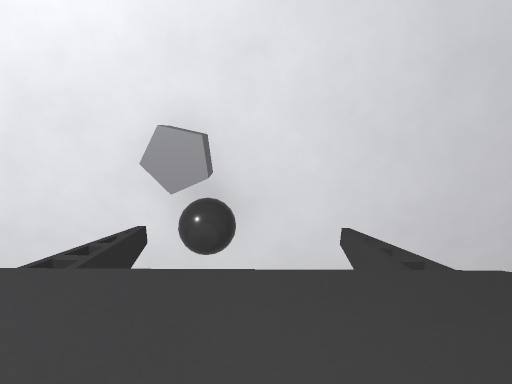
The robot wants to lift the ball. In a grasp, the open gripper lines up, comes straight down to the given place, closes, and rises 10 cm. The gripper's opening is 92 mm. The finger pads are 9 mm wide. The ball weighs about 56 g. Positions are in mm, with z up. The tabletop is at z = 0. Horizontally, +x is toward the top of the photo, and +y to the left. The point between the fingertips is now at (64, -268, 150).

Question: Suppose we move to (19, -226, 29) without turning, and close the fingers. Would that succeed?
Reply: Yes
